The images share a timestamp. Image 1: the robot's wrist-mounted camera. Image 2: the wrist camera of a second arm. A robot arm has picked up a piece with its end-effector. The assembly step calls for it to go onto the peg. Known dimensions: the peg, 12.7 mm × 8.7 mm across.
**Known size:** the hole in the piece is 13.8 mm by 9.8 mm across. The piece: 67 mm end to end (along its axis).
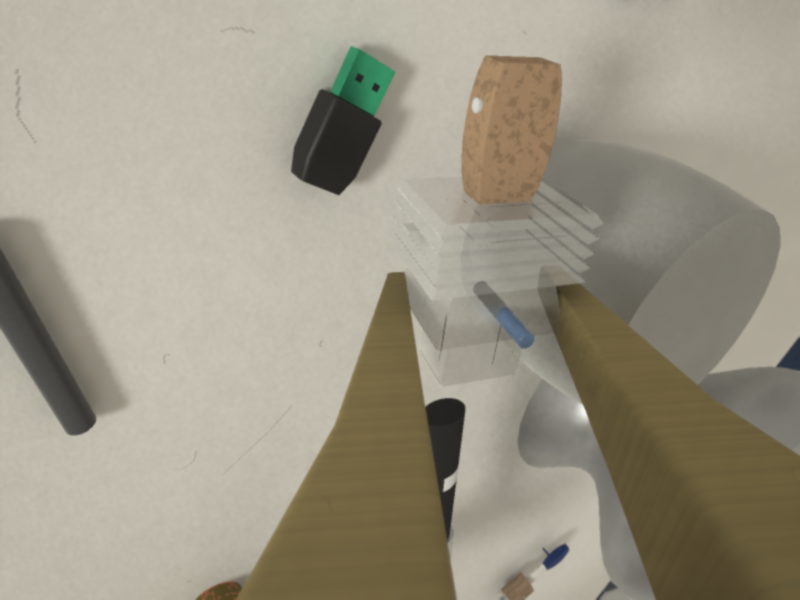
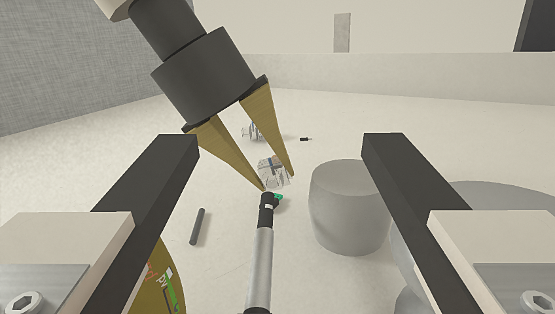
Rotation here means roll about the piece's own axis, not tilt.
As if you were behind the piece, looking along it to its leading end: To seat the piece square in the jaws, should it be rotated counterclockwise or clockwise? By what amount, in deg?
clockwise, 16 degrees
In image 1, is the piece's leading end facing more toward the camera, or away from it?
away
